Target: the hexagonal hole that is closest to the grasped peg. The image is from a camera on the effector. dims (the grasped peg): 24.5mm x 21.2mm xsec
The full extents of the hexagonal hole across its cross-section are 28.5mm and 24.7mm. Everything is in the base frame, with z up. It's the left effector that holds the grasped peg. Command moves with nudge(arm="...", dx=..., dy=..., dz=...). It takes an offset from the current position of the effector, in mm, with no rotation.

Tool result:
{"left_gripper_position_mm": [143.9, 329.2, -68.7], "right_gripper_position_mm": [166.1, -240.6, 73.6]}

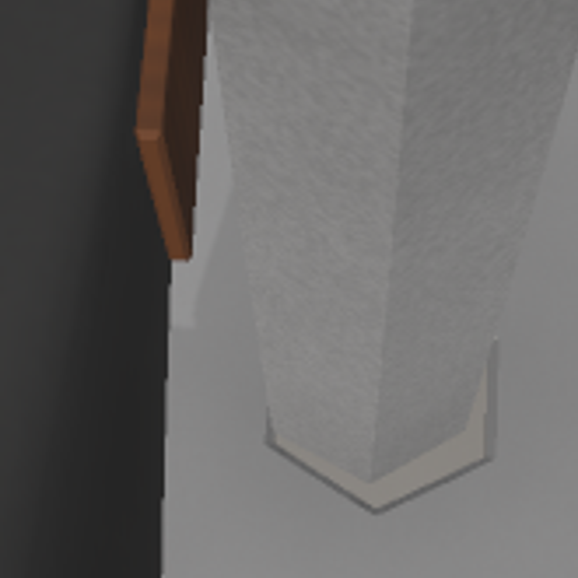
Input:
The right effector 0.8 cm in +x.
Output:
nudge(arm="right", dx=8.0, dy=0.0, dz=0.0)
